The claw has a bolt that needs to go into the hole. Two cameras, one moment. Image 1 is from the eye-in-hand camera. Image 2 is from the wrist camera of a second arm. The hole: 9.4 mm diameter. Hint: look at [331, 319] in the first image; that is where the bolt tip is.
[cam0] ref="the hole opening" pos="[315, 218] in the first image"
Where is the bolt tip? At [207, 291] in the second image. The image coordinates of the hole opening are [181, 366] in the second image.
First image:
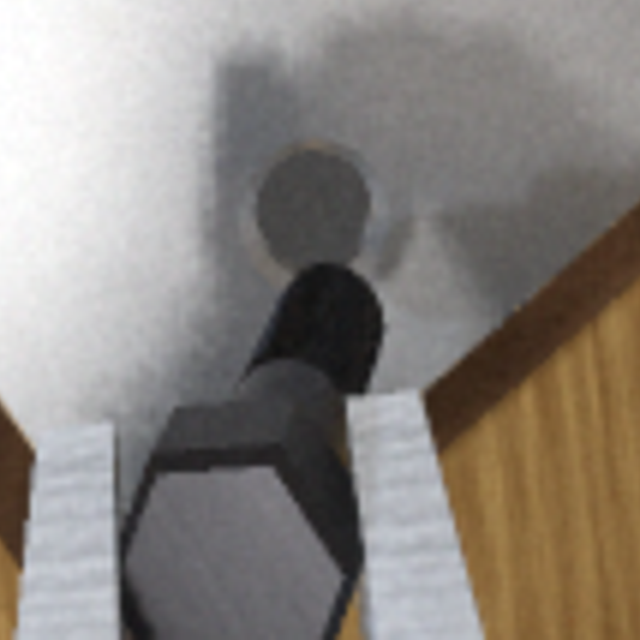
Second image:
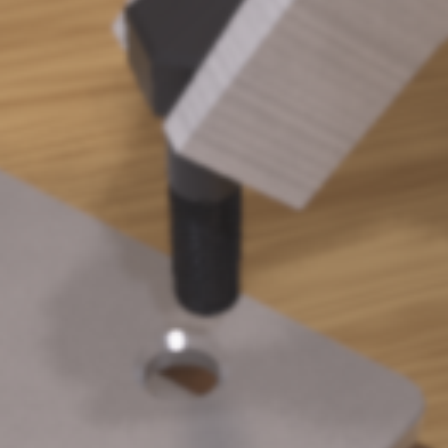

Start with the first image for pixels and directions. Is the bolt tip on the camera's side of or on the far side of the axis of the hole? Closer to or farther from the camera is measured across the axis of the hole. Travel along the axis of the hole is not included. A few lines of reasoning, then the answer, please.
The first image: leading end at [331, 319], hole at [315, 218]
The second image: leading end at [207, 291], hole at [181, 366]
Let g be the gap along the axis, d the offset away from the first image's camera, and s the offset to the right in the first image
s ≈ -0.2 mm
In the first image it looks 6.6 mm out along the axis: 0.31 g + 0.95 d = 6.6
In the second image it looks 8.3 mm out along the axis: 0.74 g + 0.25 d + 0.63 s = 8.3
Solving: g = 10.2 mm, d = 3.6 mm
Final answer: far side
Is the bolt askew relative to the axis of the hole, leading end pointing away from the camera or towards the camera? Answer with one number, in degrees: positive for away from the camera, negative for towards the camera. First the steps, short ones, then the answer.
Leading end at [331, 319]
30 mm back along its center line: [260, 500]
If it were straight, that would be at [371, 522]
The difference has a component of 40.5 px towards the camera
At about 18.9 px/mm, that's 40.5 / 18.9 = 2.1 mm
Its tail end leans asin(2.1 / 30) = 4° that way, so its leading end points away from the camera
Final answer: 4
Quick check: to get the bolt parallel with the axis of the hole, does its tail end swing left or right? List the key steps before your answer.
Leading end at [331, 319]
30 mm back along its center line: [260, 500]
If it were straight, that would be at [371, 522]
The difference has a component of 105.3 px left
At about 17.35 px/mm, that's 105.3 / 17.35 = 6.1 mm
Its tail end leans asin(6.1 / 30) = 12° that way, so its leading end points right
Final answer: right
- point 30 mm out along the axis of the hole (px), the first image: [347, 380]
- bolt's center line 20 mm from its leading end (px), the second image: [204, 168]
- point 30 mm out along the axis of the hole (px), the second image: [168, 149]
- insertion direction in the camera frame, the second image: [0.00, 0.62, 0.79]
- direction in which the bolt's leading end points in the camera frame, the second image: [-0.02, 0.44, 0.90]
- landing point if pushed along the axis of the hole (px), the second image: [209, 358]
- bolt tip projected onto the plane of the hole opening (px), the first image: [321, 267]
